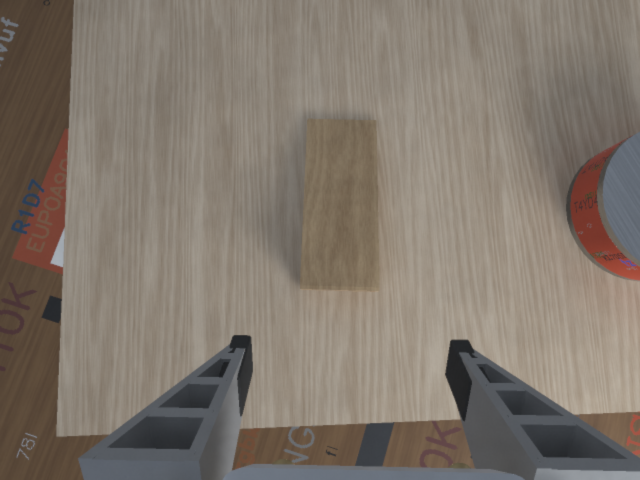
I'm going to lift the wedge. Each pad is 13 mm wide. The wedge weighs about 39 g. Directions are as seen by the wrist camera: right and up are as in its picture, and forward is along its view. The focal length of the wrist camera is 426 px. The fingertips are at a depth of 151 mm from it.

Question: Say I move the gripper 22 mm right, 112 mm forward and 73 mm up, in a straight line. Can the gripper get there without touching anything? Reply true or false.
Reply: false

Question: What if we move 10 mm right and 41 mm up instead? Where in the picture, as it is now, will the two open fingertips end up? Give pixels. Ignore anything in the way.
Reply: (281, 238) and (476, 242)

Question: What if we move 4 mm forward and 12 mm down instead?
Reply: (254, 383) and (443, 387)
